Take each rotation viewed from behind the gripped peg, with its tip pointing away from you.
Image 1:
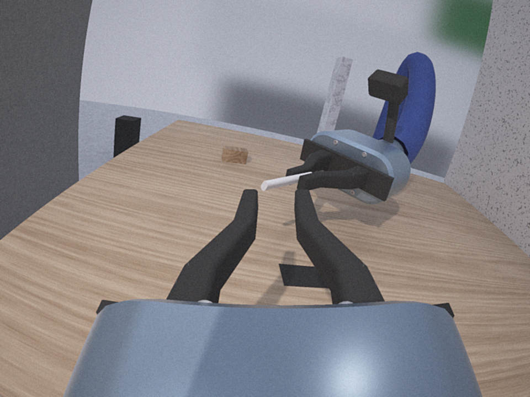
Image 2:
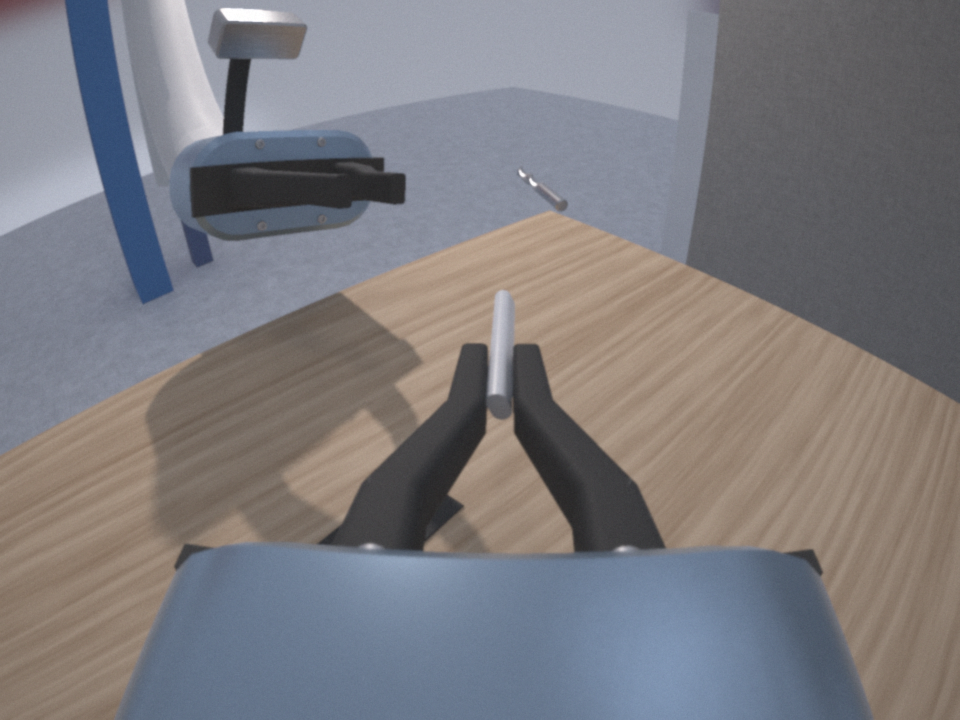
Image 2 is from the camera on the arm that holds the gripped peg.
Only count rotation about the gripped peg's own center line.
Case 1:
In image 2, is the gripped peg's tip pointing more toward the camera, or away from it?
away
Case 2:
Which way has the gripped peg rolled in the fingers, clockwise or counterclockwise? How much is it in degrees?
24° counterclockwise
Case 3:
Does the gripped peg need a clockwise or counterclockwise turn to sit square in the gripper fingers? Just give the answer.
clockwise
